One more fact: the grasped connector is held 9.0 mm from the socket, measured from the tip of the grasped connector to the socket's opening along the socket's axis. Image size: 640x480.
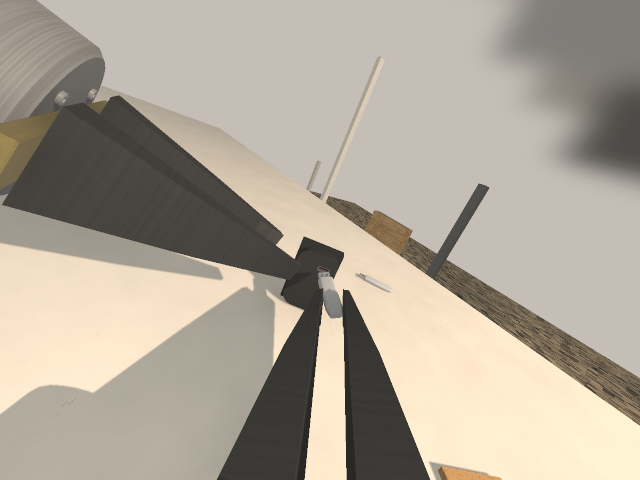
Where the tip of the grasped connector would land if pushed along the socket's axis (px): [324, 268]
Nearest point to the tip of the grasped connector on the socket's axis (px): [322, 275]
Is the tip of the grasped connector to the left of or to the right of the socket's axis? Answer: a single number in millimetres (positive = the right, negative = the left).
0
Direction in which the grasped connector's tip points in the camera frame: [-0.15, -0.46, 0.87]
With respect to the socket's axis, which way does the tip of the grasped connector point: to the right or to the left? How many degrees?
15° left
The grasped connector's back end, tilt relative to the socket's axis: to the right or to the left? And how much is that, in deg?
15° right
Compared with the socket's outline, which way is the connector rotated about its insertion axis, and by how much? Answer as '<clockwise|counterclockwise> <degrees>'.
counterclockwise 21
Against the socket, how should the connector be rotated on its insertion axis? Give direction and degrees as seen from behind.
Clockwise 21°
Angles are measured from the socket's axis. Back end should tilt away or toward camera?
toward
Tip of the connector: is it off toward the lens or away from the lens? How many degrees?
Toward the lens, 10°
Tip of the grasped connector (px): [323, 273]
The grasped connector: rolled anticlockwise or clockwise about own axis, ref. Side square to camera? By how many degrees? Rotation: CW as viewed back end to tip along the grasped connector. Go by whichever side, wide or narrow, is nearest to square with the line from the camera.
16° clockwise
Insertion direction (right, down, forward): [0.09, -0.28, 0.96]
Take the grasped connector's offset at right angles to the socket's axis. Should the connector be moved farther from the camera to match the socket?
Yes
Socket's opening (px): [323, 270]
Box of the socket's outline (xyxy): [317, 266, 329, 273]
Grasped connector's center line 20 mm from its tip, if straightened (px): [321, 287]
